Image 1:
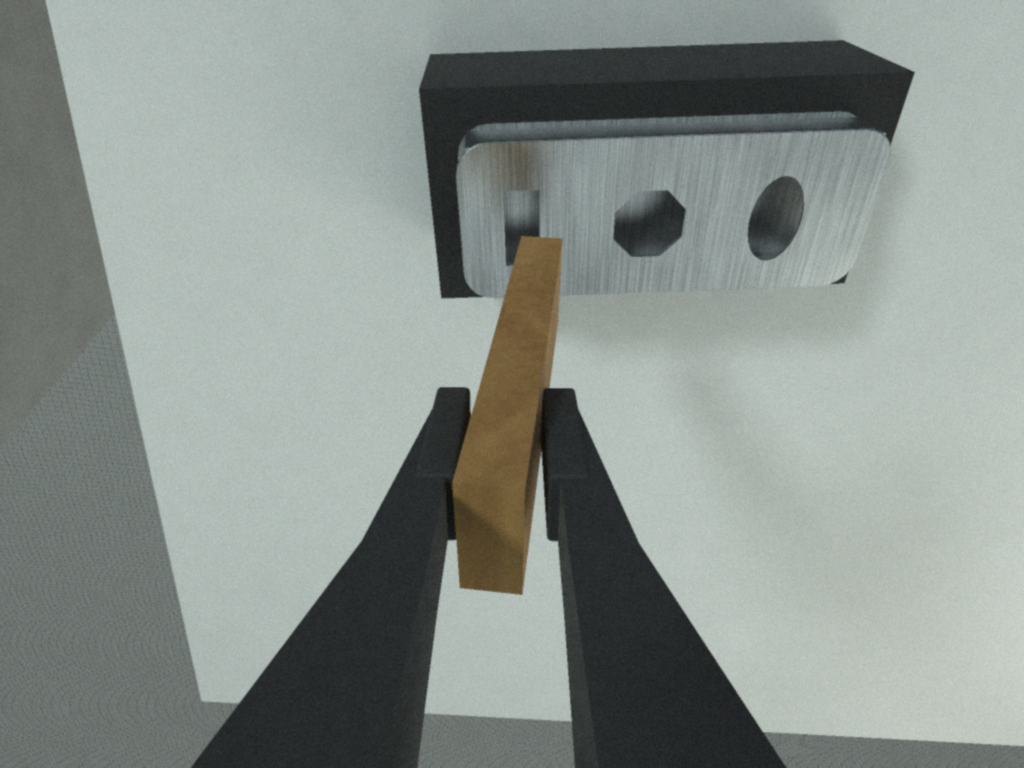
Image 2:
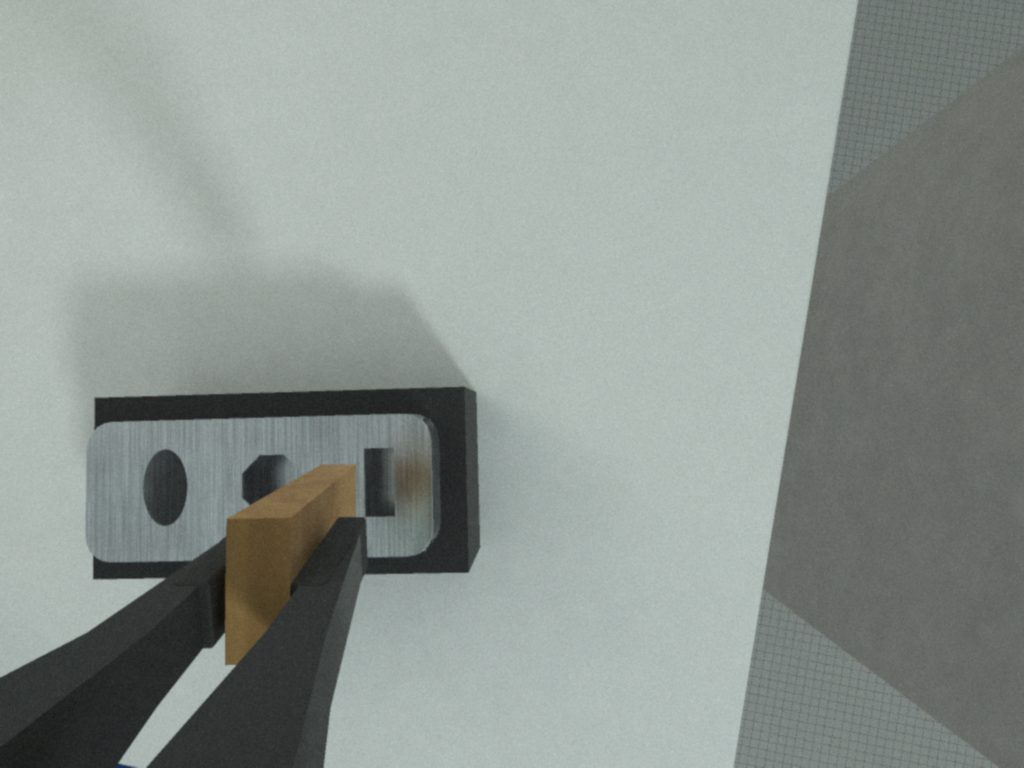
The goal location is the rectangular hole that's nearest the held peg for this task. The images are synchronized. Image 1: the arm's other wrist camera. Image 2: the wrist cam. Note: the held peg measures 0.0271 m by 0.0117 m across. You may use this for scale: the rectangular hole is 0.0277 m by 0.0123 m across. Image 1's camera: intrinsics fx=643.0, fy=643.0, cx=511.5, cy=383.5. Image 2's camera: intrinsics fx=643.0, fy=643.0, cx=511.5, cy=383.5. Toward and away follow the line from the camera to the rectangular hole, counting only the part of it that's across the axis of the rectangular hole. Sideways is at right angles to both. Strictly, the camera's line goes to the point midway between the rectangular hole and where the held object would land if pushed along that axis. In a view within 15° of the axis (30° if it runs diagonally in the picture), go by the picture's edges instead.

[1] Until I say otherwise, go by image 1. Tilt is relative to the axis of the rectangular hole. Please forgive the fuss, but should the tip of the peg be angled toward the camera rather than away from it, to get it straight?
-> Yes

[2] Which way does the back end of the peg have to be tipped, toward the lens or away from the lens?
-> Away from the lens

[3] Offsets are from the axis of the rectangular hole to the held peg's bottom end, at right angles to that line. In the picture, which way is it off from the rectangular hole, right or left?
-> right

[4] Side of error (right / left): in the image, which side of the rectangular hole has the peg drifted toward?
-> Right

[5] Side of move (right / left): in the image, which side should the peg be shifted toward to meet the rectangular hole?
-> Left

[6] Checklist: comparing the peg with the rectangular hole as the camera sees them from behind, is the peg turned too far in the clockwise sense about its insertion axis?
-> Yes

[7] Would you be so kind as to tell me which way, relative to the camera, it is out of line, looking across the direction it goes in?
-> Toward the camera

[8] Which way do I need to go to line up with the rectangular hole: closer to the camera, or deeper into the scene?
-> Deeper into the scene.

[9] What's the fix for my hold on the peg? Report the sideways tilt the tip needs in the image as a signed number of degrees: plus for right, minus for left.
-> -9°

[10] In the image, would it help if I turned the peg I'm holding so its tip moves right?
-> No

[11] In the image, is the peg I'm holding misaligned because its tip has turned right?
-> Yes
